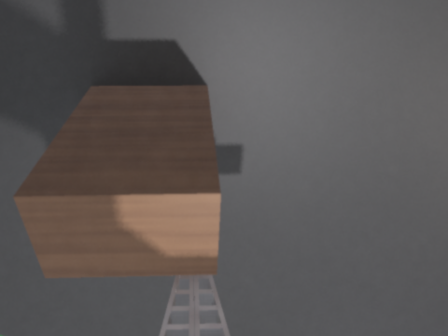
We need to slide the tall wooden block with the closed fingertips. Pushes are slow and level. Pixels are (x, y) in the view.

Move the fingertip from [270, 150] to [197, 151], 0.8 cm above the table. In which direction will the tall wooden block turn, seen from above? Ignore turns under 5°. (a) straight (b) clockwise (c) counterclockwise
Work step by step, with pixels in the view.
In the view, it goes mostly left.
The center of mass is at [142, 162]. Projected to the push's height, it's at [150, 125].
The push's line passes below the center of mass.
Pushing left, below the center of mass, turns it clockwise.
Answer: b
